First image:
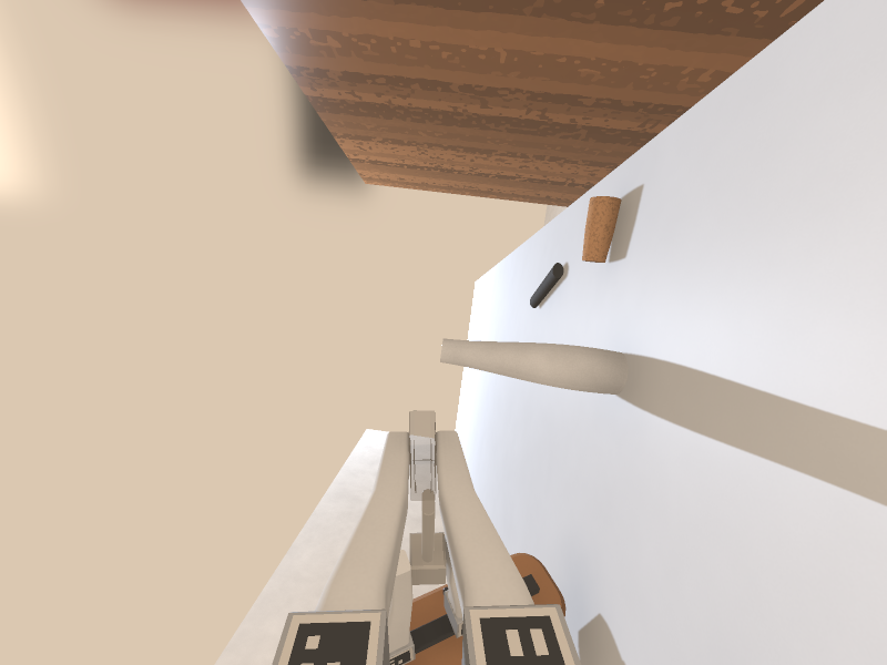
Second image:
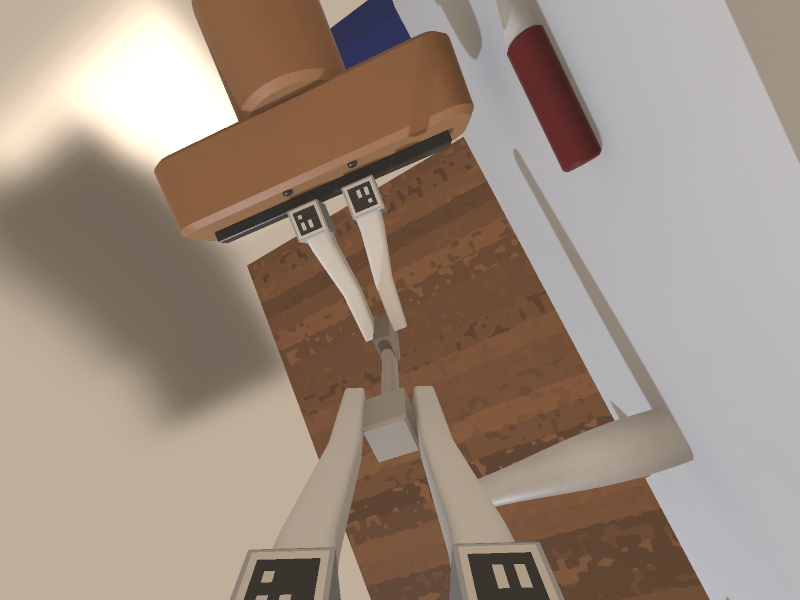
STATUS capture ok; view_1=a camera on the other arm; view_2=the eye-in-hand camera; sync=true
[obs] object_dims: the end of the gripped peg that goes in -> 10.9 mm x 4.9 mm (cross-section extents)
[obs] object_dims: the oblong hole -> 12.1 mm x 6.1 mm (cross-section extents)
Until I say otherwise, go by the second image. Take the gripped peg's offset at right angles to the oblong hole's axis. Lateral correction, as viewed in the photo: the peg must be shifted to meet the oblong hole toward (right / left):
Left
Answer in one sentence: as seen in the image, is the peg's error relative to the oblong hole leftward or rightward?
Its error is rightward.
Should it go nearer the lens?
No
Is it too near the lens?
Yes
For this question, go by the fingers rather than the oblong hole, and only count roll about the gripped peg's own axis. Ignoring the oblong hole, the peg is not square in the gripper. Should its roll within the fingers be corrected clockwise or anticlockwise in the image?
Clockwise
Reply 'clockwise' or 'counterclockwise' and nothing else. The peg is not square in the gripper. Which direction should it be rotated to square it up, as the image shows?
clockwise
